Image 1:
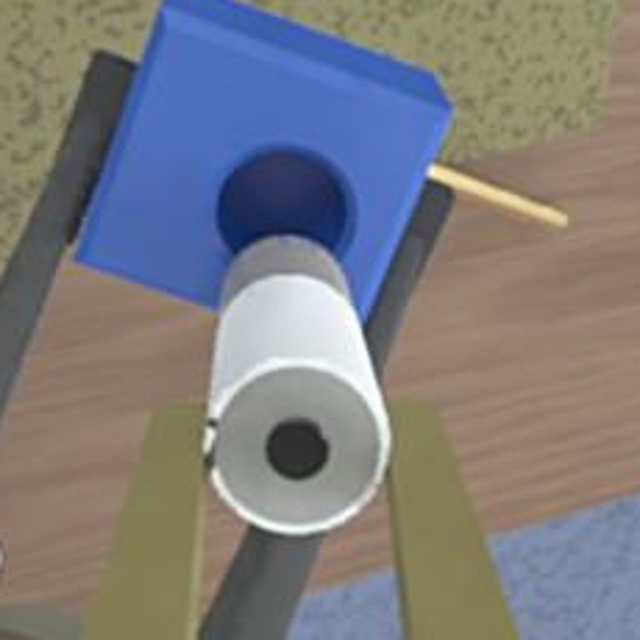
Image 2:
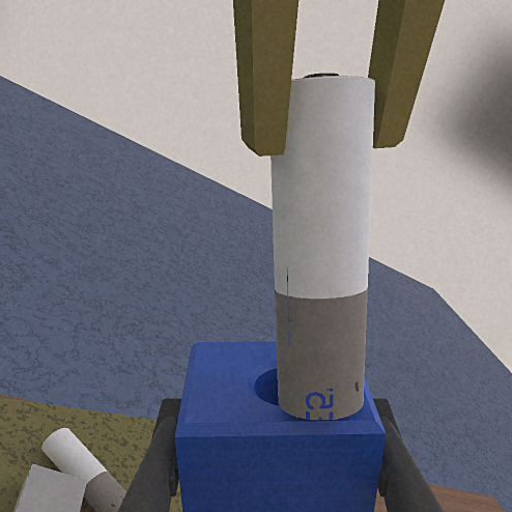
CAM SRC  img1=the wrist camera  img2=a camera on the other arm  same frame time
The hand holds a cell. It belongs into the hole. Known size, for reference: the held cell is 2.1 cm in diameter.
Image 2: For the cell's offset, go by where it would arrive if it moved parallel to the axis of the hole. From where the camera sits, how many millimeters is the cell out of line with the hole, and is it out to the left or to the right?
6.9 mm, to the right
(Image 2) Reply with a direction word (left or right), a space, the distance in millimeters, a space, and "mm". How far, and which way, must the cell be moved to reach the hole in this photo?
left 6.9 mm
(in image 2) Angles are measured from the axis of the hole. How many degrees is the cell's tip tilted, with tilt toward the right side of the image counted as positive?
3°
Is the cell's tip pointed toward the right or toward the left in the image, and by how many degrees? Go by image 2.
Toward the right, 3°
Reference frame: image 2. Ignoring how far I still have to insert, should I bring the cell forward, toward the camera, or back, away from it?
I should bring it back.
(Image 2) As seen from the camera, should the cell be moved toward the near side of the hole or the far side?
far
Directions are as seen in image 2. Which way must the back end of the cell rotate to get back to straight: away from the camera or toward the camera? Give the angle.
Toward the camera, 8°
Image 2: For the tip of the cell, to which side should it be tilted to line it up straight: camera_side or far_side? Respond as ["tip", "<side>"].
["tip", "far_side"]
